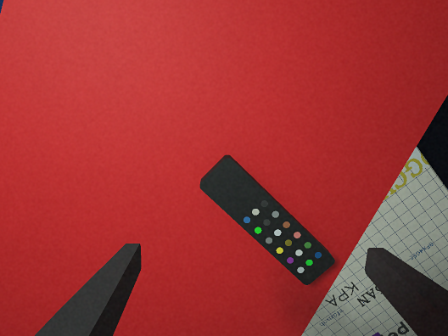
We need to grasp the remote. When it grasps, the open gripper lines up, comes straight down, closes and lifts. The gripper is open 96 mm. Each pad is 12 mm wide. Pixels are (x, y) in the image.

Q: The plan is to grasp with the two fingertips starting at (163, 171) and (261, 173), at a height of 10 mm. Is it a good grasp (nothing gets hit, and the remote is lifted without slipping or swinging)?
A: No
